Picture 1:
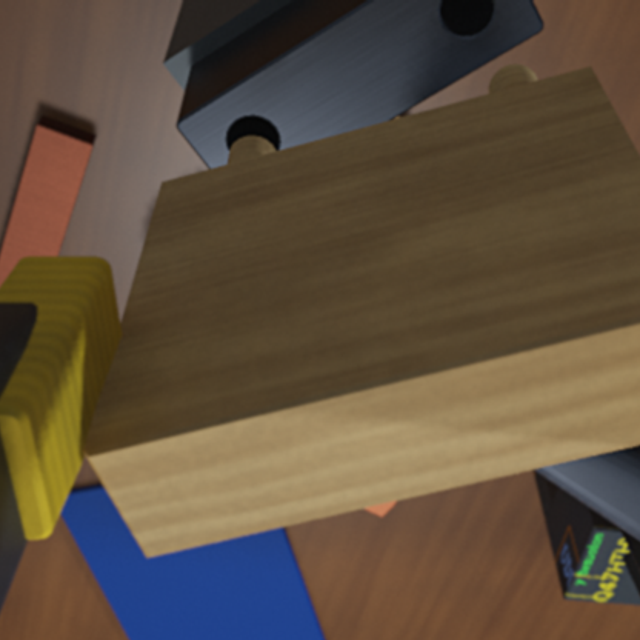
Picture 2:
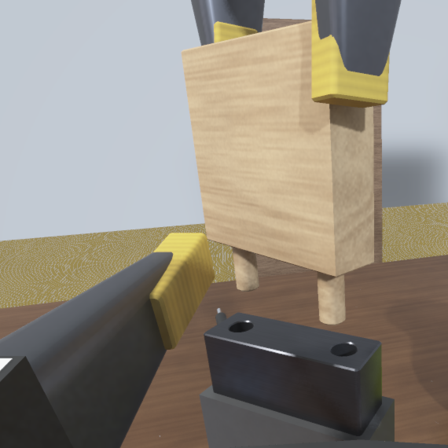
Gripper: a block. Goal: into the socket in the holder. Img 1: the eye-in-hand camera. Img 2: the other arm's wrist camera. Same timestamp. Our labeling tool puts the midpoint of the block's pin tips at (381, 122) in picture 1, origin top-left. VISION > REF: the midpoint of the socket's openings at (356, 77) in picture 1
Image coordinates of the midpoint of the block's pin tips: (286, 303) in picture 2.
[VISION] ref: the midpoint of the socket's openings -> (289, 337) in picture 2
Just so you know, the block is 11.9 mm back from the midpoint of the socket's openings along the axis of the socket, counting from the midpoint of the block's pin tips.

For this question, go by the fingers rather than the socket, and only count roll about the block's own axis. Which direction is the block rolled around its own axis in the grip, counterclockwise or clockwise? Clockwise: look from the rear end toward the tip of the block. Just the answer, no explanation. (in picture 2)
Counterclockwise
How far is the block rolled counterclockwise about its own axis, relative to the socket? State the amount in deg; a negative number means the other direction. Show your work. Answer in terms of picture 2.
Across its tip, its midline runs from (277, 306) to (295, 299)
Matched to the socket, that would run from (280, 307) to (292, 299)
So it's rolled about 16° clockwise
Final answer: -16
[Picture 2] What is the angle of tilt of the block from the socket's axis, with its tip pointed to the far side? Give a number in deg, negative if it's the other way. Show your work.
If it were straight, the block would be seen about 66° from end-on
It's seen about 67° from end-on
Its rear end leans 67 - 66 = 1° to the far side, so its tip points to the near side
Final answer: -1
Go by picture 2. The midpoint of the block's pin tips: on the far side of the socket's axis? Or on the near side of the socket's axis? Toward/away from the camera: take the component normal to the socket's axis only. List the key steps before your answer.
Picture 2: tip at (286, 303), socket at (289, 337)
Picture 1: tip at (381, 122), socket at (356, 77)
Let g be the gap along the axis, d the offset away from picture 2's camera, and s the offset to the right in picture 2
s ≈ 0.0 mm
In picture 2 it looks 9.1 mm out along the axis: 0.88 g + 0.47 d = 9.1
In picture 1 it looks 2.7 mm across the axis (right is positive): -0.9 d + 0.44 s = 2.7
Solving: g = 11.9 mm, d = -3.0 mm
Final answer: Near side
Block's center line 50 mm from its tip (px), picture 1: (402, 349)
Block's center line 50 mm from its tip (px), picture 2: (270, 101)
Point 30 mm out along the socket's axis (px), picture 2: (280, 234)
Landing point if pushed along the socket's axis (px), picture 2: (290, 342)
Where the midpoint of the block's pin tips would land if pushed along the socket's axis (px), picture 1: (377, 85)
